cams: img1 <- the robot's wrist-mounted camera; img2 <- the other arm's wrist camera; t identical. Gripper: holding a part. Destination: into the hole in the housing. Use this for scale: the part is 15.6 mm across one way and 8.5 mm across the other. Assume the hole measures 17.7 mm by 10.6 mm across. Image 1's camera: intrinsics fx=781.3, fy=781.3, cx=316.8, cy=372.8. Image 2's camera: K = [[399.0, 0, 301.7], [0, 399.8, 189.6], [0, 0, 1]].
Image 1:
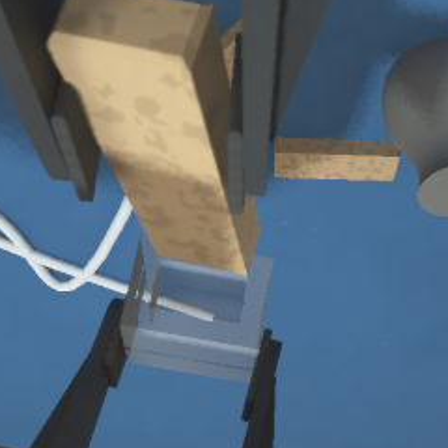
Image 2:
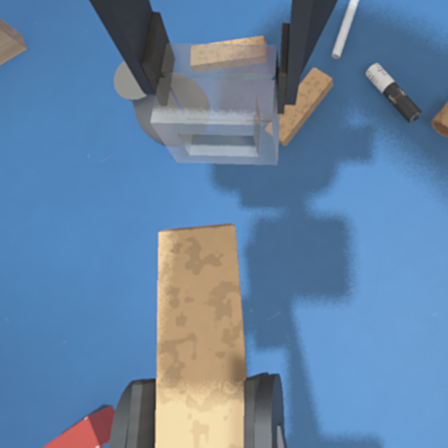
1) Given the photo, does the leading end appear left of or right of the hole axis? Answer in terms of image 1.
Right
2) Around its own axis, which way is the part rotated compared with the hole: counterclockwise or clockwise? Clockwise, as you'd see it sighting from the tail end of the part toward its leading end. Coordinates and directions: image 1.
Clockwise
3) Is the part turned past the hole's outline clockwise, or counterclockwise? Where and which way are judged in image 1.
clockwise
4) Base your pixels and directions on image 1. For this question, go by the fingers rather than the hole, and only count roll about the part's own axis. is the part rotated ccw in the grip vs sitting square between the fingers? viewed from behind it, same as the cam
no
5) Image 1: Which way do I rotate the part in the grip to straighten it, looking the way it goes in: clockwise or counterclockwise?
counterclockwise
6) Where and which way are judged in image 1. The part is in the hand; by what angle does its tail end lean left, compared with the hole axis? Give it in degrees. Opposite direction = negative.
10
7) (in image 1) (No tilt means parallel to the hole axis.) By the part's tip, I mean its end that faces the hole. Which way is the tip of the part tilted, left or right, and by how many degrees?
Right, 10 degrees
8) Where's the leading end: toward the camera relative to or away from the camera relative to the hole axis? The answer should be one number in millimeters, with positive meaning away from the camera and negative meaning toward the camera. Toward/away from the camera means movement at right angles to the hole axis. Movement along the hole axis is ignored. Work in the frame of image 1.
-1.3
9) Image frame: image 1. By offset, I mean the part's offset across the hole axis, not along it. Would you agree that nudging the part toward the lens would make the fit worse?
Yes
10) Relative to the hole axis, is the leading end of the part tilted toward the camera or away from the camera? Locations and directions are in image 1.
Away
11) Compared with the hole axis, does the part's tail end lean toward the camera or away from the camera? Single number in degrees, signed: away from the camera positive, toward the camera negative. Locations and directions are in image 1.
-2
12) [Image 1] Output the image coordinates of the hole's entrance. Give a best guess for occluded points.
(199, 290)
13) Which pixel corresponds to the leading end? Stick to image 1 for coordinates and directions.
(210, 245)
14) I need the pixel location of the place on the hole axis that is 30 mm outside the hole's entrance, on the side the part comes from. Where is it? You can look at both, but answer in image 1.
(201, 214)
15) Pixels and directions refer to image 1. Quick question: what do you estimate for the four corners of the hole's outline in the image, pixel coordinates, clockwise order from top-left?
(159, 258), (248, 275), (239, 323), (148, 307)
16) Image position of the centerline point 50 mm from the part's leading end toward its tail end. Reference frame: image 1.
(137, 45)
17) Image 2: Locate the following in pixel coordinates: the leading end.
(199, 231)
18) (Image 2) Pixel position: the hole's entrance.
(219, 145)
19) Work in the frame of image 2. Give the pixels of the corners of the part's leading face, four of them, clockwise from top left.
(164, 229), (230, 223), (231, 234), (170, 240)
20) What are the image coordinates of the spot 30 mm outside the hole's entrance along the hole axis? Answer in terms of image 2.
(204, 269)
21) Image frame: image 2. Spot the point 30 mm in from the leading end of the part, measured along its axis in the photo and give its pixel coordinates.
(204, 381)
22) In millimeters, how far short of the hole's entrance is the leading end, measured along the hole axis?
22.1 mm
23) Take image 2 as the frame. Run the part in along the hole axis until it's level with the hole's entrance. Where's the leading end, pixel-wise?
(211, 143)
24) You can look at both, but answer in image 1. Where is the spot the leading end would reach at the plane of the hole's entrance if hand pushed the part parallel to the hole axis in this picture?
(207, 297)
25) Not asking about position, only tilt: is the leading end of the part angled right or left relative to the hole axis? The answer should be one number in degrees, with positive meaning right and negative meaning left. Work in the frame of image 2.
-9
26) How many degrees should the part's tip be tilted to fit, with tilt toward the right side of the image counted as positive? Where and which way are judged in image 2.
9°
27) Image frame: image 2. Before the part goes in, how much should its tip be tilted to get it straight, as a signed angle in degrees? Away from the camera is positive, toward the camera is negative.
-6°
